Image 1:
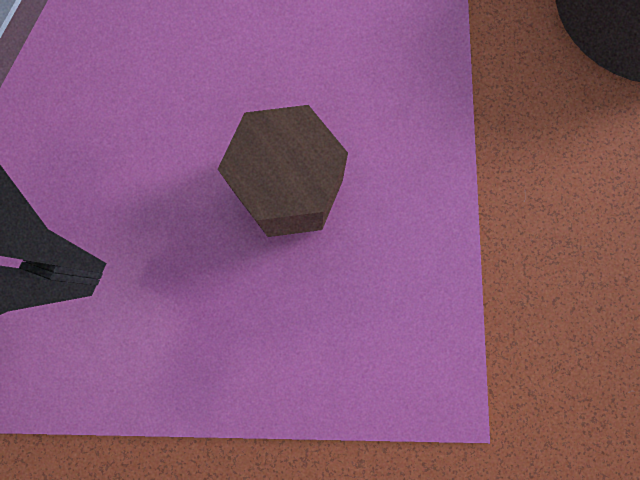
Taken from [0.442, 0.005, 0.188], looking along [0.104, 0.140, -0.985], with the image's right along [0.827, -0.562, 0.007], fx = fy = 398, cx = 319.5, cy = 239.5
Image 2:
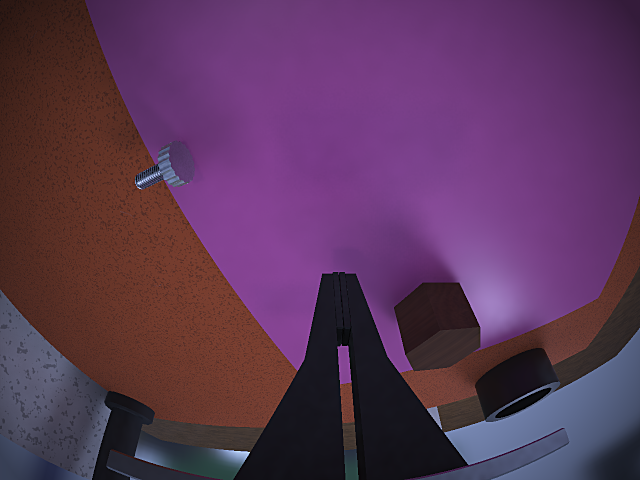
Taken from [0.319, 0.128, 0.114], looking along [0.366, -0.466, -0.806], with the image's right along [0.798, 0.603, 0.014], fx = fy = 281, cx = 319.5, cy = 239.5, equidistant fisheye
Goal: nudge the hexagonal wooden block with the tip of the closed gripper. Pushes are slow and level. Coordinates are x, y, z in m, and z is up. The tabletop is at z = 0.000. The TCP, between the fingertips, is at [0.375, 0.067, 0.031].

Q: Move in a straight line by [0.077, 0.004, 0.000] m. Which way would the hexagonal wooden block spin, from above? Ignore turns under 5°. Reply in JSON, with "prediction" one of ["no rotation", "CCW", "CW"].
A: {"prediction": "CW"}
